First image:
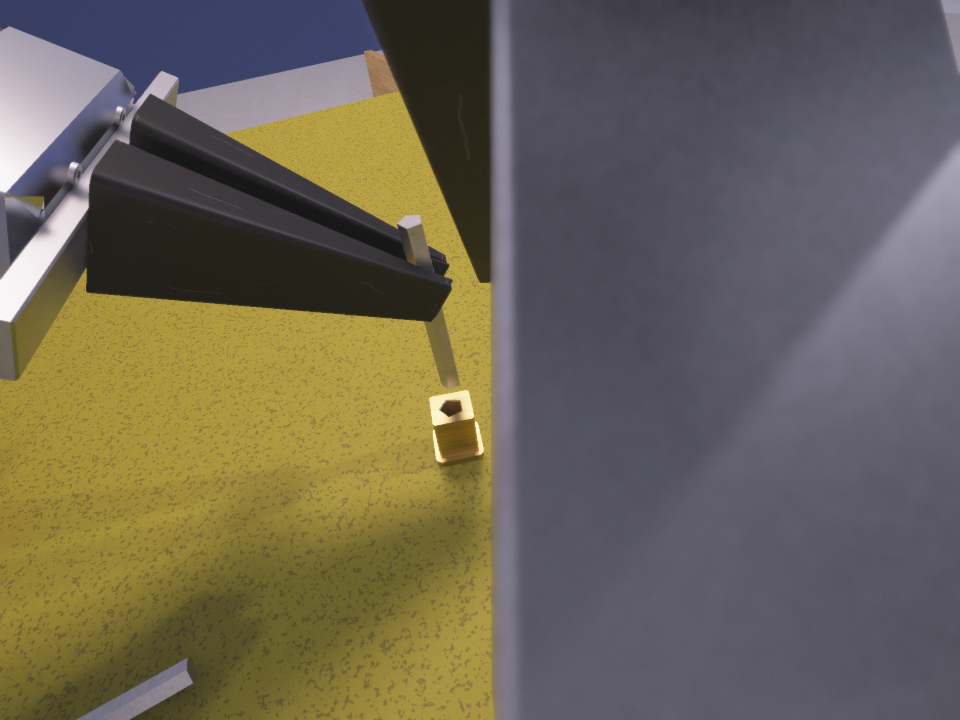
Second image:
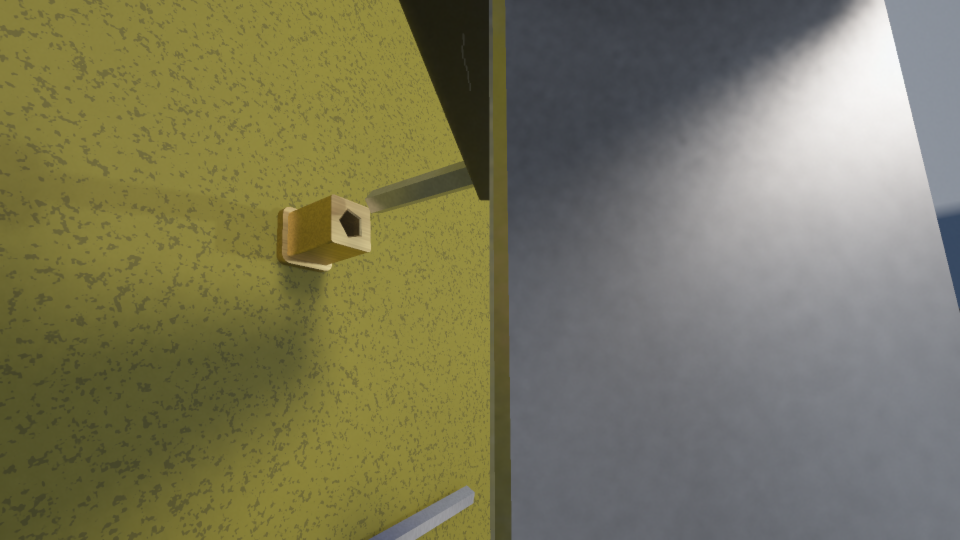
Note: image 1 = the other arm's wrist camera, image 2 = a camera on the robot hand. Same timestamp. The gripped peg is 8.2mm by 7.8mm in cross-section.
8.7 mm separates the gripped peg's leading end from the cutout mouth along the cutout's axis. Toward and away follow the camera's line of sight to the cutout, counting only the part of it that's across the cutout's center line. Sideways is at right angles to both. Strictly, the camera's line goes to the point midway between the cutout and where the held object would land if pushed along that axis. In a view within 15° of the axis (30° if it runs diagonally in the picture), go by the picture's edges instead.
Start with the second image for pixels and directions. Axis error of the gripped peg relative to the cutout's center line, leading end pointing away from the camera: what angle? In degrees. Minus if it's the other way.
5
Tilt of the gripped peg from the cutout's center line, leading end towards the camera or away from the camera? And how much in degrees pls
5 deg away
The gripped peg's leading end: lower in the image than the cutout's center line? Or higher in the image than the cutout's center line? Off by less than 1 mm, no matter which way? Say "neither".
Higher
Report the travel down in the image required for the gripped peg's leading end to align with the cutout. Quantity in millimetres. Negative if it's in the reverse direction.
3.9
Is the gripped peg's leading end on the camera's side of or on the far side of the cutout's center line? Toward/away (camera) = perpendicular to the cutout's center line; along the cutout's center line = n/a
Far side
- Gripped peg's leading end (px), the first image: (451, 382)
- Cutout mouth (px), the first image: (451, 407)
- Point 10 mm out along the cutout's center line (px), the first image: (448, 390)
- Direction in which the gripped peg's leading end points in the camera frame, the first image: [0.12, 0.67, 0.73]
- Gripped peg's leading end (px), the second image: (374, 203)
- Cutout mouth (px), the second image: (351, 224)
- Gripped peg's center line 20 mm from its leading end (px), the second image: (418, 189)
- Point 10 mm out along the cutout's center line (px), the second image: (373, 216)
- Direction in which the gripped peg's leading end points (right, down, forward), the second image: [-0.82, 0.13, 0.55]
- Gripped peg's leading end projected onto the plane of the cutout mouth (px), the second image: (356, 210)
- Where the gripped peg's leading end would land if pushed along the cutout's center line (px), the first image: (454, 396)
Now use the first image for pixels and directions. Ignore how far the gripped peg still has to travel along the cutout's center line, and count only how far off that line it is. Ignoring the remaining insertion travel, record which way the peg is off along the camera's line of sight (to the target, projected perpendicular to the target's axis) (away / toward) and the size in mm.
Away, 5.8 mm
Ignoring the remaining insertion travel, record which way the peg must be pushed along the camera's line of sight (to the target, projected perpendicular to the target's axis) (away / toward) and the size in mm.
Toward, 5.8 mm
